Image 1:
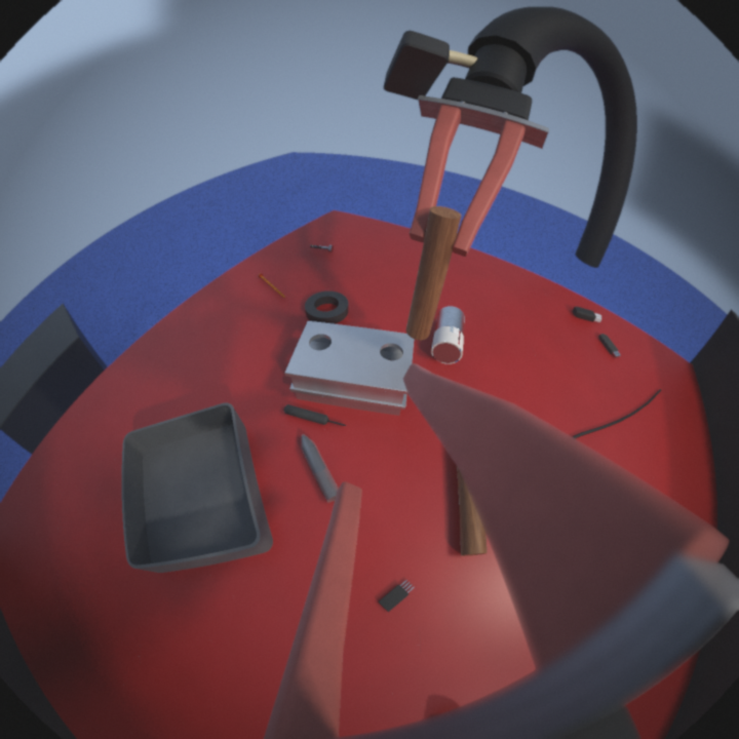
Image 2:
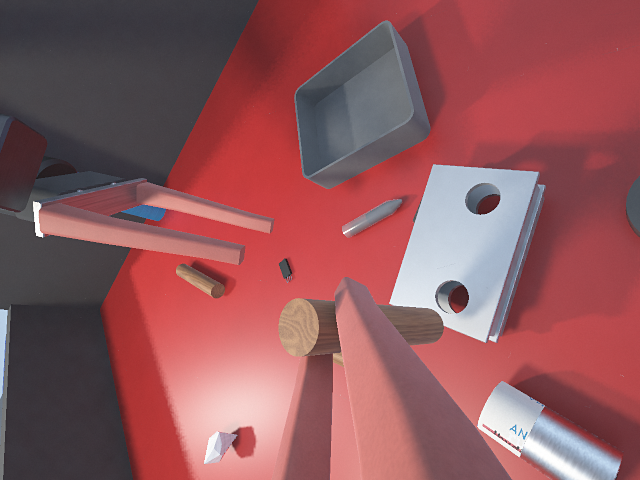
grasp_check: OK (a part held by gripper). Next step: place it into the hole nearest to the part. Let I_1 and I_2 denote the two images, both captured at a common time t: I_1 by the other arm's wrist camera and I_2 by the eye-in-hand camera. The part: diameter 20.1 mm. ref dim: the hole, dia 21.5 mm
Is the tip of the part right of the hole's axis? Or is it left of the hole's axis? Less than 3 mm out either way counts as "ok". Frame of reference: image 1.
right
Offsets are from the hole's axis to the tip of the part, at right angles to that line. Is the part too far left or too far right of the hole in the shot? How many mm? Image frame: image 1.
Right, 19.6 mm
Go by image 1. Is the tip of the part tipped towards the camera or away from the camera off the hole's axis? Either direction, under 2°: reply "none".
none
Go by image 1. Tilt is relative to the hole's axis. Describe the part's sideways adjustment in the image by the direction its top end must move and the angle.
Left, 2.3°
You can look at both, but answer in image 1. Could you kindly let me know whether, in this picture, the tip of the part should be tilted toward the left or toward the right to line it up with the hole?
The tip should be tilted toward the right.
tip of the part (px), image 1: (417, 331)
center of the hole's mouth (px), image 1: (391, 351)
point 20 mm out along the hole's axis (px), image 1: (393, 335)
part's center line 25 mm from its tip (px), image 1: (423, 308)
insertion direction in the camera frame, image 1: [-0.03, 0.63, 0.77]
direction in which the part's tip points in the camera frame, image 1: [-0.07, 0.62, 0.78]
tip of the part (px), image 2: (426, 325)
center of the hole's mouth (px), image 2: (451, 296)
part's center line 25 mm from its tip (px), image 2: (406, 325)
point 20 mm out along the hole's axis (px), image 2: (439, 293)
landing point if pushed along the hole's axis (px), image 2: (444, 326)
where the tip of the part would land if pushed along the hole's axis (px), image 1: (413, 353)
